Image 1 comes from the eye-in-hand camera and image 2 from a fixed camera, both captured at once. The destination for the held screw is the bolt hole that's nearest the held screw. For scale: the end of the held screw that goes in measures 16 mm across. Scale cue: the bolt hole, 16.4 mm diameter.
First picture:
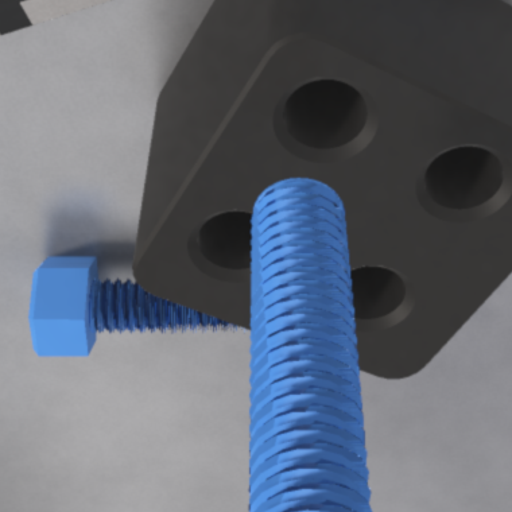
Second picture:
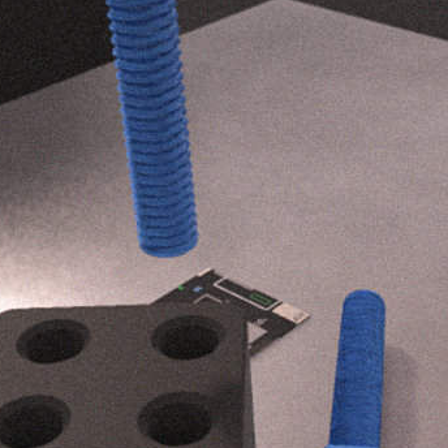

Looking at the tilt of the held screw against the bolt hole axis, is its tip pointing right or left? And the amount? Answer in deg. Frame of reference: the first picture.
0°

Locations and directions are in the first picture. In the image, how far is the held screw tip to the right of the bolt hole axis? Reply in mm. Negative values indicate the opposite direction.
-6.0

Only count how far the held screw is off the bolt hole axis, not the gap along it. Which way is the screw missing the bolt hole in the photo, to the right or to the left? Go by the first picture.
It's missing it to the left.

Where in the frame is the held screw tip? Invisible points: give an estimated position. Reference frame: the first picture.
(298, 211)

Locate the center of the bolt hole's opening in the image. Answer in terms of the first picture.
(325, 120)

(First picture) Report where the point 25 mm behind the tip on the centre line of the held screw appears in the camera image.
(302, 317)

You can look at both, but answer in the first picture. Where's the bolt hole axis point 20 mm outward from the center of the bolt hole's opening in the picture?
(331, 185)

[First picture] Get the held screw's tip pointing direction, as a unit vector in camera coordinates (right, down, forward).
[-0.06, -0.59, 0.81]

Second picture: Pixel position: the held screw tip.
(168, 243)

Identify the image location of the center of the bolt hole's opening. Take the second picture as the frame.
(188, 336)

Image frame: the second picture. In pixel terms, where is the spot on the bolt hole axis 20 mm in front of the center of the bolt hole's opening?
(181, 275)

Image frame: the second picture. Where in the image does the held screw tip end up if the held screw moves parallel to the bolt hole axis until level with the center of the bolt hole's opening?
(178, 326)

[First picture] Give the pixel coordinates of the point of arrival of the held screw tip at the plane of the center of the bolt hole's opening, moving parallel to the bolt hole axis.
(294, 121)
